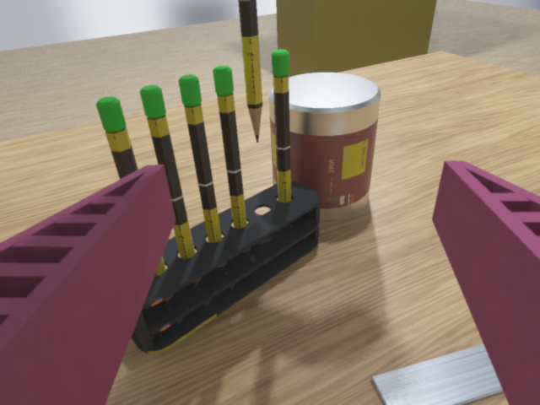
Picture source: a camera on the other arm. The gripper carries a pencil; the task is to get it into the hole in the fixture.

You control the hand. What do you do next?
It's lined up and straight, so guide it straight in.
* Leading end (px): (257, 142)
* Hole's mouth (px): (263, 209)
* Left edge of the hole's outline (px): (254, 209)
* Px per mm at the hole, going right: 2.0
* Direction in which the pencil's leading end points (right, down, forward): [0.05, 0.82, 0.57]
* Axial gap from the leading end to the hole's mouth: 37.3 mm
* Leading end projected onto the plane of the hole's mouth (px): (262, 209)
